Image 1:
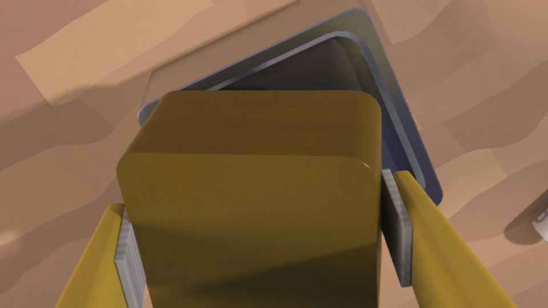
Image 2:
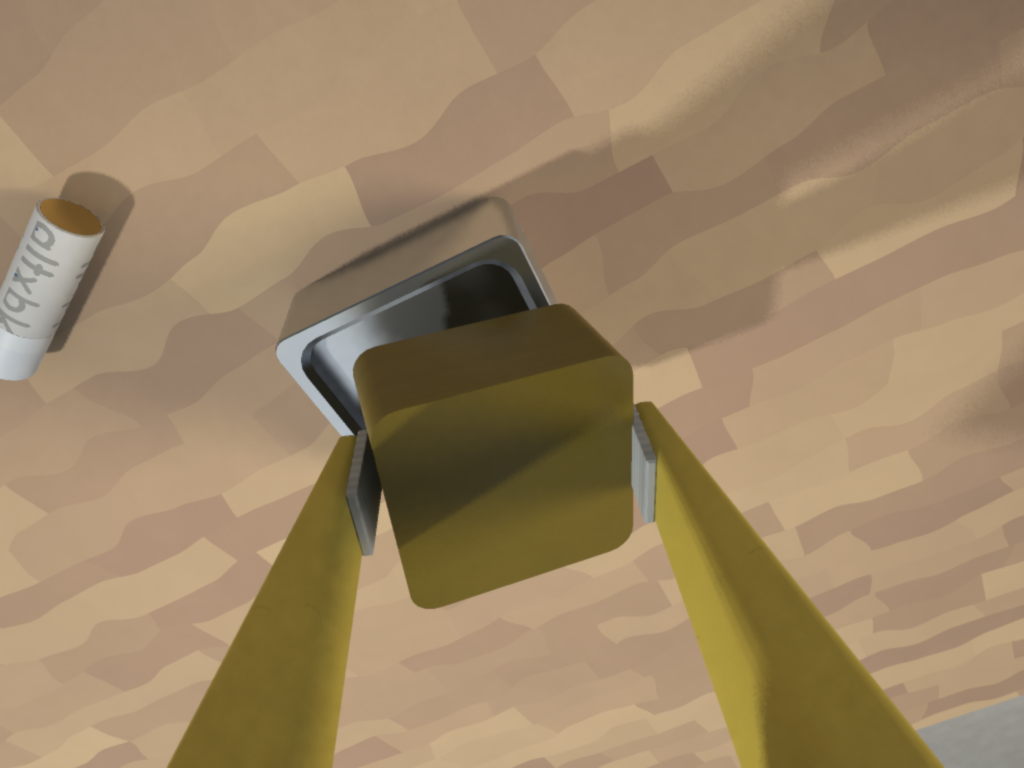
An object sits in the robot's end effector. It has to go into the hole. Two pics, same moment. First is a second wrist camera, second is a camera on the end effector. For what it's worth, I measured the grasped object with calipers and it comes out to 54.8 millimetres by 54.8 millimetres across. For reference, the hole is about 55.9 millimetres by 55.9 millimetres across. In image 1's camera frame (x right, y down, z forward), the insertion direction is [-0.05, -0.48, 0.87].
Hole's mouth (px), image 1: (297, 160)
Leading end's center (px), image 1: (274, 184)
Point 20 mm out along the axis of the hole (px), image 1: (304, 199)
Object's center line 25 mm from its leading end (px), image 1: (255, 249)
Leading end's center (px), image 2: (481, 422)
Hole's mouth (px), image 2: (451, 390)
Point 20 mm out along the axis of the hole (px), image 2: (453, 439)
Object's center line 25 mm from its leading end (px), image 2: (514, 482)
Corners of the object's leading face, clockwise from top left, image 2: (346, 352), (578, 298), (587, 477), (394, 535)
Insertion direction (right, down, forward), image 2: [-0.10, -0.57, 0.81]
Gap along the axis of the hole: 1.34 cm
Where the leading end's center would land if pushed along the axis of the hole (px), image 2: (478, 391)
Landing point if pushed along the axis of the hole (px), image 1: (271, 159)
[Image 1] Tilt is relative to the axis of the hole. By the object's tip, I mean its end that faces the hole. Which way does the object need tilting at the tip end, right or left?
Left
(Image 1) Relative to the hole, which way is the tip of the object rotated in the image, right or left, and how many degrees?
Right, 13.3 degrees
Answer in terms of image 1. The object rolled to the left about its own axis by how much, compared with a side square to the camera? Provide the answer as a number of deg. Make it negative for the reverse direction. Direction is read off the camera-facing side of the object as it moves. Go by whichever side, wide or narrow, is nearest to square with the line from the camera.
18.7
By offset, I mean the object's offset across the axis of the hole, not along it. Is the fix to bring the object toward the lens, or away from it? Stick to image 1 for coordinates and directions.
Away from the lens, 1.5 mm.
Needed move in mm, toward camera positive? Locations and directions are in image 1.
-1.5 mm
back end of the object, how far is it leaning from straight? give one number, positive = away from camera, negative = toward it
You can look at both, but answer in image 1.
+3.4°
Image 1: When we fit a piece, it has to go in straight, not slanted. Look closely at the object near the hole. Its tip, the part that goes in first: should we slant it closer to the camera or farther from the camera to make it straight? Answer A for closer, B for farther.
B
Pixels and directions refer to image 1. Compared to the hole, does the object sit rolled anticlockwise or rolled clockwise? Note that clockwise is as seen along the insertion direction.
Clockwise
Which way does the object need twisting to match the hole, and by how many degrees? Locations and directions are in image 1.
Counterclockwise, 20.2°
